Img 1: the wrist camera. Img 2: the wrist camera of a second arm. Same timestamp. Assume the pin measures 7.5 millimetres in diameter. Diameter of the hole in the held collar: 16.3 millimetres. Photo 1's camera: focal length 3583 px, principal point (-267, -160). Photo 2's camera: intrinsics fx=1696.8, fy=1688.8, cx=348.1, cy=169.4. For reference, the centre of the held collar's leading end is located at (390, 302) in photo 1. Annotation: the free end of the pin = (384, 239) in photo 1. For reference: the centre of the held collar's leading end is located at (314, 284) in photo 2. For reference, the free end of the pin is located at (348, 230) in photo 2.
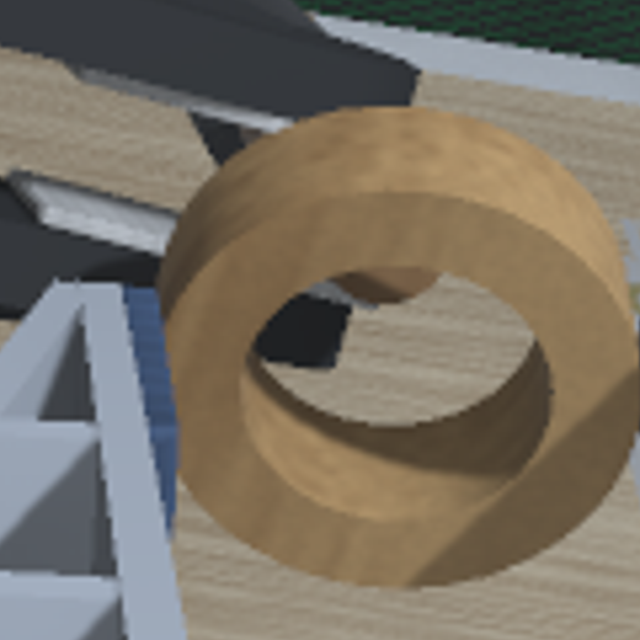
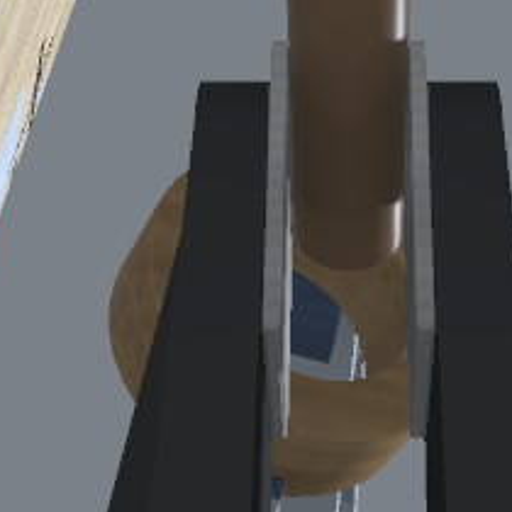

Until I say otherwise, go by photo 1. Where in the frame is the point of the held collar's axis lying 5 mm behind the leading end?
(393, 355)

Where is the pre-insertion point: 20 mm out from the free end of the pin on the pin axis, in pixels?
(431, 299)

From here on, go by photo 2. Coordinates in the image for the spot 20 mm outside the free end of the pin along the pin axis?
(348, 395)

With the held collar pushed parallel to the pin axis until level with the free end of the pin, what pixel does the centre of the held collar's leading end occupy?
(312, 227)

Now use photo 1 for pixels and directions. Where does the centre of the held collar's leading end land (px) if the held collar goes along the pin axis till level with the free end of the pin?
(376, 283)

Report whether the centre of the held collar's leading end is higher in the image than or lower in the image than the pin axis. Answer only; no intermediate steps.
Lower

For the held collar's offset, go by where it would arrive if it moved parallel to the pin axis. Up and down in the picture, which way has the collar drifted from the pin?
Down

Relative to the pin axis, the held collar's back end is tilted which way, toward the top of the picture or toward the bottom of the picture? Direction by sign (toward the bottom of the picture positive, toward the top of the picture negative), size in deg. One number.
24

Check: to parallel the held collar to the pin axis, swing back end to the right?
Yes

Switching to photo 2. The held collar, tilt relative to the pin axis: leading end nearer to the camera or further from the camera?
Nearer

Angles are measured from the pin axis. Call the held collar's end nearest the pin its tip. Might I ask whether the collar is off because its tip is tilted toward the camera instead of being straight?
Yes
